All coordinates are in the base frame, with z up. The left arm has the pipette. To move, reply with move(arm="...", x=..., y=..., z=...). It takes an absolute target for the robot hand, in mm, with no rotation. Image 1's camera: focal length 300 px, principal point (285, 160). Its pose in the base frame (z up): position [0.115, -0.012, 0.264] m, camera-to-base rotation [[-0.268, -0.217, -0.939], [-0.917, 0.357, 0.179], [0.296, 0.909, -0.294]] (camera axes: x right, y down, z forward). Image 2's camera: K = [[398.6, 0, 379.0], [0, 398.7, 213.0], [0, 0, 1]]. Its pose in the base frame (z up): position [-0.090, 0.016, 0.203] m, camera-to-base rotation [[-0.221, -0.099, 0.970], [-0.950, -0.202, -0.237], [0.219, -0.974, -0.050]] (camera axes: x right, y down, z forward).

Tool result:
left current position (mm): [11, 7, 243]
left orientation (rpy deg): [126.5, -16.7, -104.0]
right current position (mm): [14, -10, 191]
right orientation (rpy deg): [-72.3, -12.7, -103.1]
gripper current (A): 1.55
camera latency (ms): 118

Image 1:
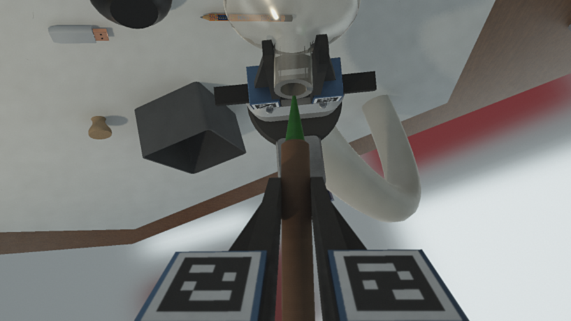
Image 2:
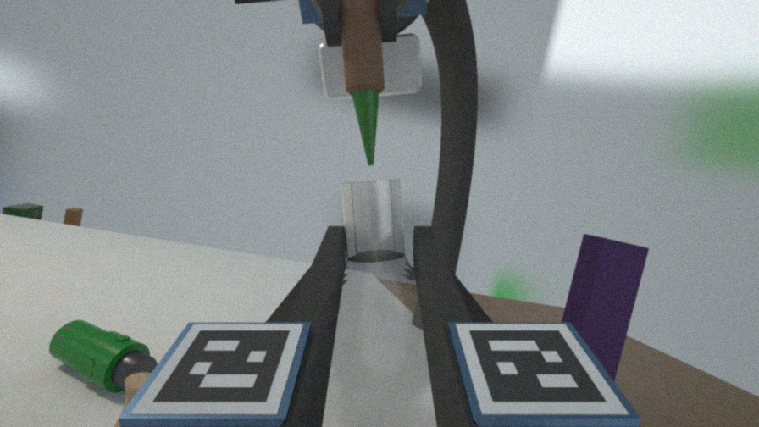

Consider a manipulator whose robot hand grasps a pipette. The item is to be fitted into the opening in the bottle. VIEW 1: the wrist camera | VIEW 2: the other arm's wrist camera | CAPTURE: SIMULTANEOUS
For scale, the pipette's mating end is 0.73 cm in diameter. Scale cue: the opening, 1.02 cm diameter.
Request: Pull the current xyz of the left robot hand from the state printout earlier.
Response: [11, 7, 243]
